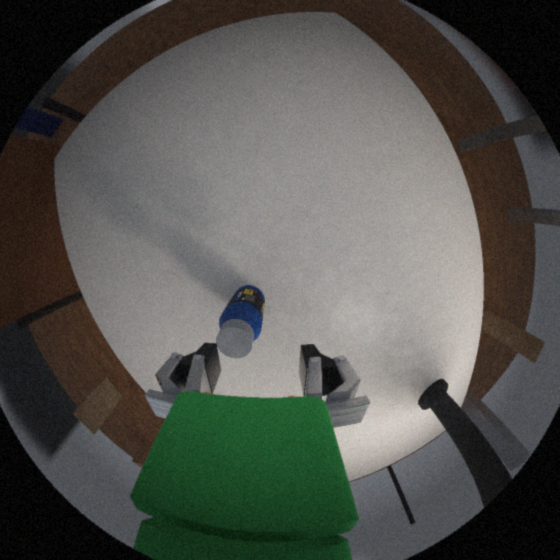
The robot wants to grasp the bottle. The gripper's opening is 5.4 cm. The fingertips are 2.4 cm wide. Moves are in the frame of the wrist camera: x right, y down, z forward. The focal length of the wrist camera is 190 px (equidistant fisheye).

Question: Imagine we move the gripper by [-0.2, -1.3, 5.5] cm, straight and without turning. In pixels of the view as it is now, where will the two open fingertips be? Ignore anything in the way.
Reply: [234, 322] and [292, 322]

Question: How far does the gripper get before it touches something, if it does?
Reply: About 1.9 cm

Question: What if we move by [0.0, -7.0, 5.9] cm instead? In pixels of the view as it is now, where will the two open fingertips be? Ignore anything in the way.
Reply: [236, 261] and [293, 261]

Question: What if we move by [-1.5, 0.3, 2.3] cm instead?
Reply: [210, 349] and [277, 351]
